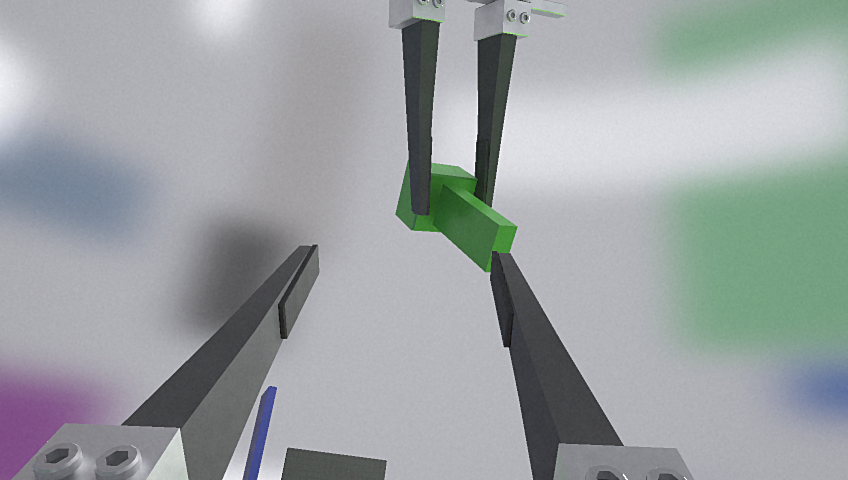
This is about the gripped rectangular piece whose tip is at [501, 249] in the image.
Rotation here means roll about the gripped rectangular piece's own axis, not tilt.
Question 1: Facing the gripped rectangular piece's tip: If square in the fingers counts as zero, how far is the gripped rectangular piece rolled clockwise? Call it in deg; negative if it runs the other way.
5
